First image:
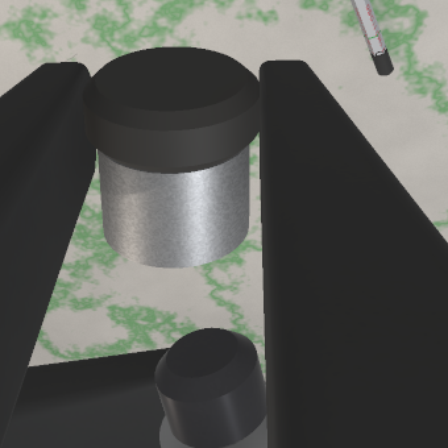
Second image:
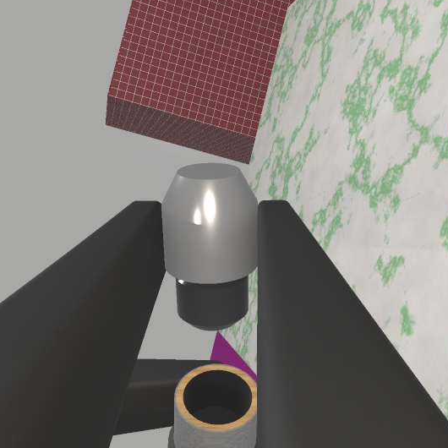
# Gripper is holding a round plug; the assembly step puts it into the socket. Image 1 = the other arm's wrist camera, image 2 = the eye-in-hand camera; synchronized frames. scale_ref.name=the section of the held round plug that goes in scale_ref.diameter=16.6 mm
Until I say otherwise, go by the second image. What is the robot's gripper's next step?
Swing the round plug's rear end 4 degrees right and 12 degrees to the near side, pivoting on its leading end. Move the round plug 2 mm right and 3 mm to the near side. Then guide it straight in.
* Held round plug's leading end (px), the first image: [201, 351]
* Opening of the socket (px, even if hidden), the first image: [176, 223]
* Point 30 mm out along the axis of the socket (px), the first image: [181, 380]
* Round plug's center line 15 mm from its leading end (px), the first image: [223, 426]
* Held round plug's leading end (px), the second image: [213, 318]
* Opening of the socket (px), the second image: [217, 396]
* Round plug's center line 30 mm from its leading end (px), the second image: [209, 195]
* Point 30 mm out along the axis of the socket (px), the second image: [223, 303]
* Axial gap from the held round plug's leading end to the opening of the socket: 23 mm
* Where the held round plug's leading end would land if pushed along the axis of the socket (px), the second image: [209, 385]
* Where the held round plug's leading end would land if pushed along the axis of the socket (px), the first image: [199, 230]
